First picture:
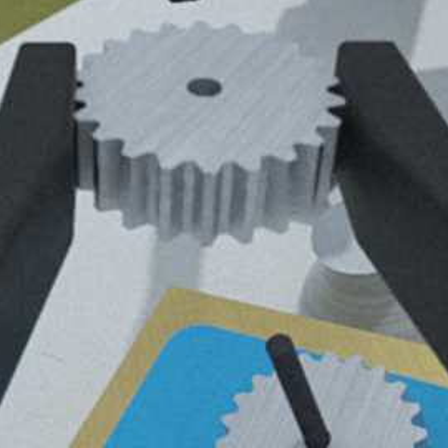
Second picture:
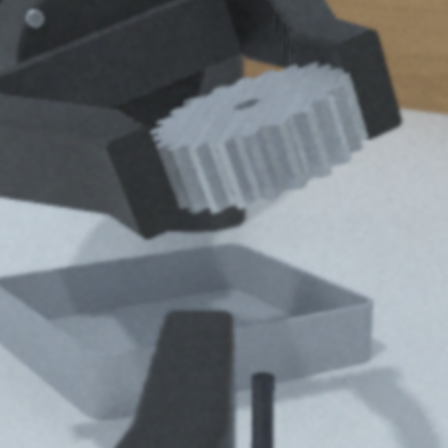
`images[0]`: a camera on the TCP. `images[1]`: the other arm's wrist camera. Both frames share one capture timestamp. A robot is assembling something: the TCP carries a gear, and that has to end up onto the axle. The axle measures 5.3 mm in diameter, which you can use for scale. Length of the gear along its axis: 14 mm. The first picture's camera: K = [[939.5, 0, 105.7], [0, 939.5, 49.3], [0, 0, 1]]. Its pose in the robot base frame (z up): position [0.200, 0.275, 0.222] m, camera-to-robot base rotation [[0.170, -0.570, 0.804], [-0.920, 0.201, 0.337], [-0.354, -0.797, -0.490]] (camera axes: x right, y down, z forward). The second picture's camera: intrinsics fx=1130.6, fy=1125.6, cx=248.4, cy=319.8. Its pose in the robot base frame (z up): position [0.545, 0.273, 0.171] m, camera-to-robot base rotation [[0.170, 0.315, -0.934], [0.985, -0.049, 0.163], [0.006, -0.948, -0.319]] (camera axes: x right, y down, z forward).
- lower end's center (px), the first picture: x=200, y=156
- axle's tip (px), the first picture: x=278, y=345
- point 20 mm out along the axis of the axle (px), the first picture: x=249, y=272
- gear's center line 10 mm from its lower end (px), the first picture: x=203, y=106
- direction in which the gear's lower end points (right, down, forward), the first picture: [0.01, 0.86, 0.51]
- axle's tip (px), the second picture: x=262, y=376
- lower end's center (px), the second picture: x=267, y=164
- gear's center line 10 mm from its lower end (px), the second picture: x=252, y=120
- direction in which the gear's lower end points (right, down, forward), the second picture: [0.31, 0.85, 0.42]
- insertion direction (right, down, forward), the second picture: [-0.01, 0.95, 0.32]
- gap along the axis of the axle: 47.5 mm
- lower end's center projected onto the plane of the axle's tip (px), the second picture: x=264, y=377
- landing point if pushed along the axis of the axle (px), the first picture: x=277, y=342

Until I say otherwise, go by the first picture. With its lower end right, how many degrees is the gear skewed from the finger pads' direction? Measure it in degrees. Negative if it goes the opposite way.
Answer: 0

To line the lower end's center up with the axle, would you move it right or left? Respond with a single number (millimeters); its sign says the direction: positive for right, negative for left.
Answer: 0.1

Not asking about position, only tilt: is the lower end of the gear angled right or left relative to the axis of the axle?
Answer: left

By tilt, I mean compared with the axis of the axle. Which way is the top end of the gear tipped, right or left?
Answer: It's tipped right.
